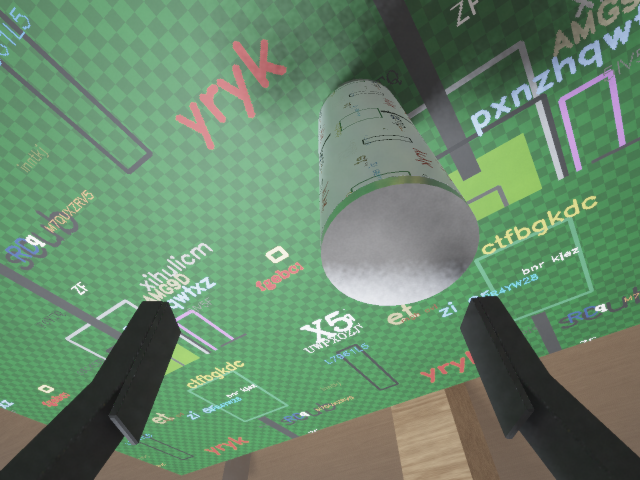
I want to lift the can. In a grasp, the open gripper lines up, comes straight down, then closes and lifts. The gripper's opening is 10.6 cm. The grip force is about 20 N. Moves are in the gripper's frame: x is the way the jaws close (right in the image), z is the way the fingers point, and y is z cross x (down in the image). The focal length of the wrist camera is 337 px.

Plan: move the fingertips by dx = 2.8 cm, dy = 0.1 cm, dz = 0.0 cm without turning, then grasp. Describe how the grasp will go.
The fingers miss it, and close on air.

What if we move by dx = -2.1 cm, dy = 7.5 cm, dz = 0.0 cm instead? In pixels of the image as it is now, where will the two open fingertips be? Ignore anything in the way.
(174, 415) and (385, 412)

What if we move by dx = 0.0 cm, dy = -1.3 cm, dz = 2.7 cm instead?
(188, 242) and (449, 238)
